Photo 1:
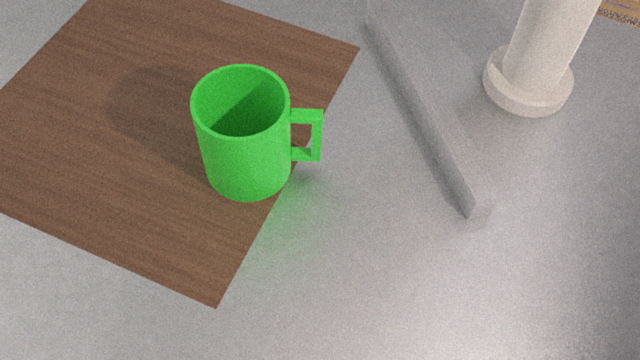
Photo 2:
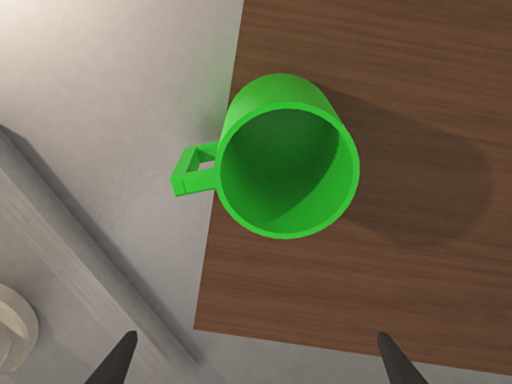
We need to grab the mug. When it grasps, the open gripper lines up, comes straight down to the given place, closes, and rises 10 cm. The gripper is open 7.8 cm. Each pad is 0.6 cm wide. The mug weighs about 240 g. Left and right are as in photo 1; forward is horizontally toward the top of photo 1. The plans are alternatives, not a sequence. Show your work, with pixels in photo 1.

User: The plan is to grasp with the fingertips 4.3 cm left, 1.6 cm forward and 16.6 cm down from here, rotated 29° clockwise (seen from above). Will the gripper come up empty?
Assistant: Open fingertips: (188, 88) and (248, 135)
Their height above the table: 5.2 cm
Way in: clear.
The fingers overlap it by 4.3 cm from their tips.
Width at the pads: 0.3 cm
Once gripped, the pads press on it about 5° from head-on.
Weight: about 240 g
Center of mass: (252, 140), 4.3 cm horizontally from the middle of where it's gripped
The pads can hold that.
Answer: No.

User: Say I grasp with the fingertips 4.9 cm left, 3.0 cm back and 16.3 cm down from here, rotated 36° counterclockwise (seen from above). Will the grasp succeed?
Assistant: Open fingertips: (159, 165) and (249, 138)
Their height above the table: 5.6 cm
Way in: clear.
The fingers overlap it by 4.0 cm from their tips.
Width at the pads: 0.4 cm
Once gripped, the pads press on it head-on.
Weight: about 240 g
Center of mass: (252, 140), 4.3 cm horizontally from the middle of where it's gripped
The pads can hold that.
Answer: Yes

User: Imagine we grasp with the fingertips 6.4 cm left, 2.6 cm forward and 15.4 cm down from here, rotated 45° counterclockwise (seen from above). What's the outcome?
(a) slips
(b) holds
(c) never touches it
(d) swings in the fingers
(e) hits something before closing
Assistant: Open fingertips: (151, 110) and (232, 77)
Their height above the table: 6.4 cm
Way in: clear.
Between the pads: nothing. They close 0.9 cm to the side of it.
Answer: c
